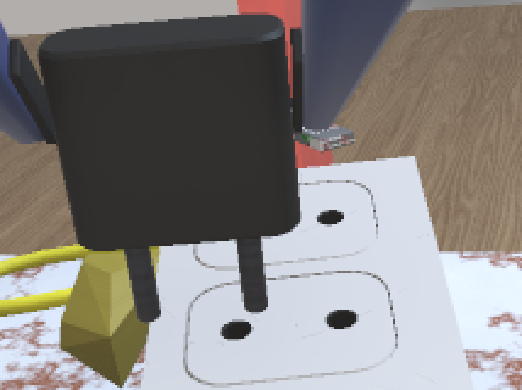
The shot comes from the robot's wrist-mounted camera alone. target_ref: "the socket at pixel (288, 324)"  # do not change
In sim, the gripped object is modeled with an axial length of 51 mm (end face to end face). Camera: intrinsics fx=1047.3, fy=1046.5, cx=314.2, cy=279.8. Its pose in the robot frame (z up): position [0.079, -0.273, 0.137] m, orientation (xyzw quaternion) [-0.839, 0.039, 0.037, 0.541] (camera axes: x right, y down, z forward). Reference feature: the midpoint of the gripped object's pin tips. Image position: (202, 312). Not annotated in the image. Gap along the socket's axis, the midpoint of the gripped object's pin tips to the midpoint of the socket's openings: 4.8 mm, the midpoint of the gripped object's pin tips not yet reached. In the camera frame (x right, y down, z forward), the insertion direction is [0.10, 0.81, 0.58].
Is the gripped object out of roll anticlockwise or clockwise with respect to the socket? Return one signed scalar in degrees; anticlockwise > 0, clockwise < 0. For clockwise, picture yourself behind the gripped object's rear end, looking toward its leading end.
1
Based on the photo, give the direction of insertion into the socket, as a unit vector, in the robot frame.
[0.00, 0.19, -0.98]
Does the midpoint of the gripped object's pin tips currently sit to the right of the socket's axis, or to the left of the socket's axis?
left
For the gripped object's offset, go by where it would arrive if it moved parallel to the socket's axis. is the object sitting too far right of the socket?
no
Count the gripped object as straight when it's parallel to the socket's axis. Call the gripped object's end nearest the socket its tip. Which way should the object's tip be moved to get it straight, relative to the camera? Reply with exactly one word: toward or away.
away
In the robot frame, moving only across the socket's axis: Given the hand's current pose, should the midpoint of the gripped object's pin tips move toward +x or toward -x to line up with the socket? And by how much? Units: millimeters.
15 mm +x
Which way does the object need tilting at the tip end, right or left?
Right
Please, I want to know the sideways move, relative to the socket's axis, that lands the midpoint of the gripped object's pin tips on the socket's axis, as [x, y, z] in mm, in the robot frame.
[14.7, 0.2, 0.0]
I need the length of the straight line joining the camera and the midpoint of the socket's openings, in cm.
18.8 cm
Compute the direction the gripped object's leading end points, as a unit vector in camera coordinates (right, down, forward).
[0.07, 0.86, 0.51]
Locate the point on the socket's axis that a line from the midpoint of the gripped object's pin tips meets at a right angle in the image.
(285, 303)
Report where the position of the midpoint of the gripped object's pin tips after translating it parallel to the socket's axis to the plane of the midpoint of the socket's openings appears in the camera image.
(207, 333)
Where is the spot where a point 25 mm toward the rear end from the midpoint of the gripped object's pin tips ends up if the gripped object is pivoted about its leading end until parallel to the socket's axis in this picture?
(178, 191)
